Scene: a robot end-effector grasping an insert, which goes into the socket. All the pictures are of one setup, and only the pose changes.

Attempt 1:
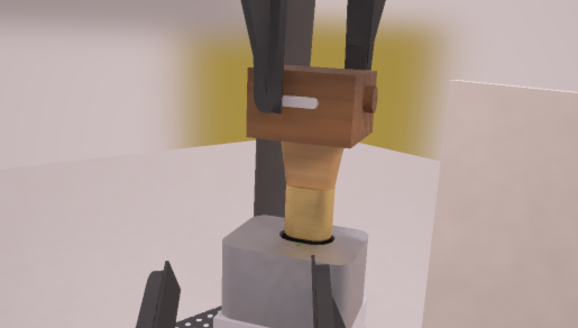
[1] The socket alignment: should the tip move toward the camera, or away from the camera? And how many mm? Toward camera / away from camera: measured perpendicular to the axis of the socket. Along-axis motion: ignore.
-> 0.4 mm away
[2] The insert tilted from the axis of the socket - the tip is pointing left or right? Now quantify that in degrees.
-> 0°
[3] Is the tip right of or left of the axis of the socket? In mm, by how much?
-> 0.5 mm right
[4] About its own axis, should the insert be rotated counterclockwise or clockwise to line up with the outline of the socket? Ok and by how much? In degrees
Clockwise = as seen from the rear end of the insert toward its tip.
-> 0°
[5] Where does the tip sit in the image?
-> (308,234)
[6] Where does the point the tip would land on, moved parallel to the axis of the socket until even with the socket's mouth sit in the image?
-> (307,236)

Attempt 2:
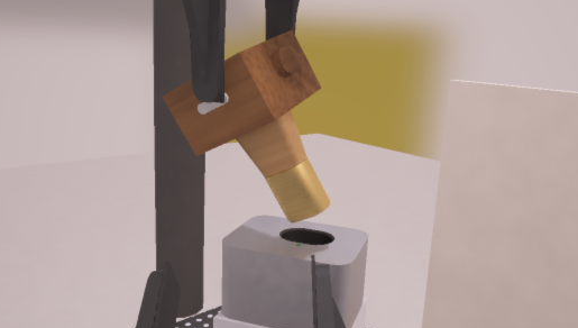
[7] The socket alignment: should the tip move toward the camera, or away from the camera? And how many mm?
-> 2.5 mm away
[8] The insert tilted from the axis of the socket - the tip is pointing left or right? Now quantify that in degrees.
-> 30° right
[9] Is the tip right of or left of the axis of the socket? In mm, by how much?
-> 0.8 mm right
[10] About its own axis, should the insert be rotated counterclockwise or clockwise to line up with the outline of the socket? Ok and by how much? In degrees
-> 10° counterclockwise
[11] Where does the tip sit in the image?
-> (309,212)
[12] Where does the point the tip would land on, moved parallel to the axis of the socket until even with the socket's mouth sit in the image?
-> (308,238)

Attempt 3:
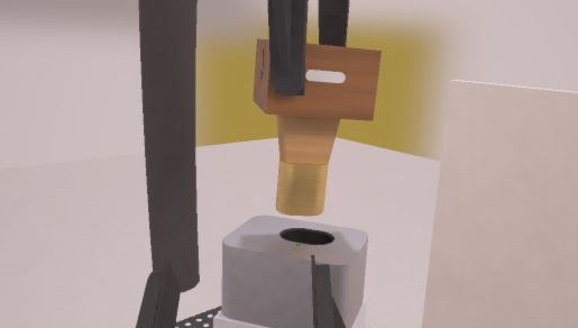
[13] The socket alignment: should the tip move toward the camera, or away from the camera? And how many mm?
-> 1.7 mm toward
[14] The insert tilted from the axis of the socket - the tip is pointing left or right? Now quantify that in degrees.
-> 2° left
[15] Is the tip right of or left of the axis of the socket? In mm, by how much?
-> 4.4 mm left
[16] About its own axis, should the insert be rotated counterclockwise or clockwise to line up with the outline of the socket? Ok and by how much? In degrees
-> 30° clockwise
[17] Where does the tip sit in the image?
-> (299,210)
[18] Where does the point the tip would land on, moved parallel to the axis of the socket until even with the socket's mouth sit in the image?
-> (298,234)

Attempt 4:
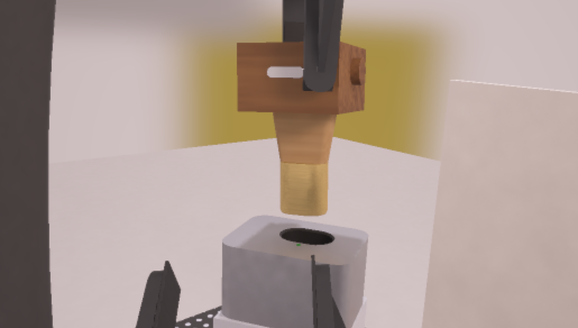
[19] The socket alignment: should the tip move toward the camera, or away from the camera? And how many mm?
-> 3.0 mm toward
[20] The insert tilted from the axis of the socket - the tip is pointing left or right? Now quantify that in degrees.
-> 2° right
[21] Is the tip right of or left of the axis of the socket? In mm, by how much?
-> 2.3 mm left
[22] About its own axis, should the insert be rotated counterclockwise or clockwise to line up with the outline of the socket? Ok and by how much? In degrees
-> 2° counterclockwise
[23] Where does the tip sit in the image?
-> (303,211)
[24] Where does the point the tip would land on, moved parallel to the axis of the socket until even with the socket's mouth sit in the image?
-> (302,233)

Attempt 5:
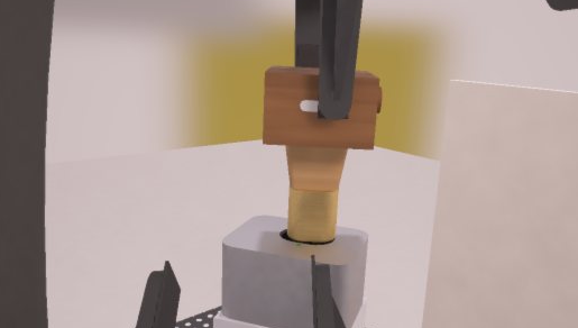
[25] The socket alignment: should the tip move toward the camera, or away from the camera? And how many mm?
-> 0.5 mm away
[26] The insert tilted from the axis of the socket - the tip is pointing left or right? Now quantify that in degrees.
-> 0°
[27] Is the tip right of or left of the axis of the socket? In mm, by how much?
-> 2.1 mm right
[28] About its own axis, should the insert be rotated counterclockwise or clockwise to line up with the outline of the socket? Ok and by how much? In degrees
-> 18° clockwise
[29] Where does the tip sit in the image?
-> (311,235)
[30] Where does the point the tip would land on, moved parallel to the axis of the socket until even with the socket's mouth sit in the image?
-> (311,236)

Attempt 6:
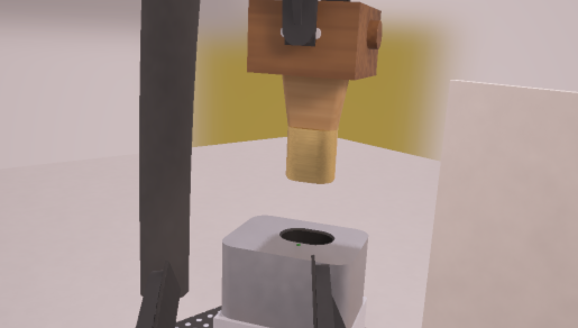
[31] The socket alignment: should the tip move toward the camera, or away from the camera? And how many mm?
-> 0.0 mm
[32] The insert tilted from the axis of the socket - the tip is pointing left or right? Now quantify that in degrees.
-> 0°
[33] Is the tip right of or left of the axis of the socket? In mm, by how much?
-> 0.0 mm
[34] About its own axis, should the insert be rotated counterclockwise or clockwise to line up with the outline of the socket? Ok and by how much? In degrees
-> 0°
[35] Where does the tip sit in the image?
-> (310,178)
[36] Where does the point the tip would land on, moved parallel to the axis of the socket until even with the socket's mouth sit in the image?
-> (307,236)

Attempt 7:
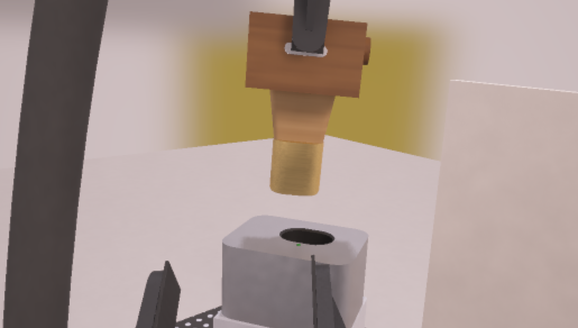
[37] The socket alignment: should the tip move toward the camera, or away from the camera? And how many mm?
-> 0.6 mm away
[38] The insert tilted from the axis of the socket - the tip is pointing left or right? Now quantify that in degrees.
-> 2° left
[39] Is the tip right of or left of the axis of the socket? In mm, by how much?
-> 7.3 mm left
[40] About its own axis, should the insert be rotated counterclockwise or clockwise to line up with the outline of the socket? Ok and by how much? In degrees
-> 17° clockwise
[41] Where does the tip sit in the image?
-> (294,190)
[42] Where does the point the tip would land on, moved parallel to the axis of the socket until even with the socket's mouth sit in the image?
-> (292,235)

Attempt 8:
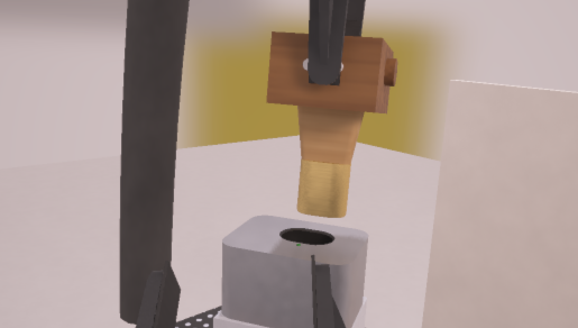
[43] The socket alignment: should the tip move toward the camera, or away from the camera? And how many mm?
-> 5.8 mm away
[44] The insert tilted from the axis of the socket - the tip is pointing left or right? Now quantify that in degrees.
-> 2° left
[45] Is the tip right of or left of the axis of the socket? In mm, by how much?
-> 6.2 mm right
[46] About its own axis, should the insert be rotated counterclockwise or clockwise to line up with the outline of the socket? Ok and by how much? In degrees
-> 3° clockwise
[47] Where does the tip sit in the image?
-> (321,213)
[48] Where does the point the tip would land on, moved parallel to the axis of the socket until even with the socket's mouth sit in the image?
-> (319,241)
